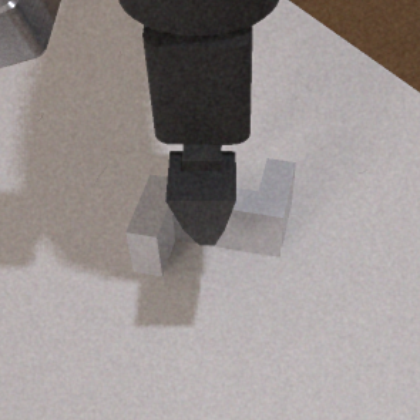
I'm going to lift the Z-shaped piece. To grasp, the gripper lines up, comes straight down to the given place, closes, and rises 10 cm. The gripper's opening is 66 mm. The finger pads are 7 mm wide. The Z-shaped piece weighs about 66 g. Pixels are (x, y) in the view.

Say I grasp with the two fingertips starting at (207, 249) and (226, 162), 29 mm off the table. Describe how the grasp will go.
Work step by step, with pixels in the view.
Way in: clear.
The fingers overlap it by 5 mm from their tips.
Width at the pads: 16 mm
Once gripped, the pads press on it head-on.
Weight: about 66 g
Center of mass: (215, 216), 2 mm horizontally from the middle of where it's gripped
The pads can hold that.
Answer: It's held firmly, and lifts cleanly.
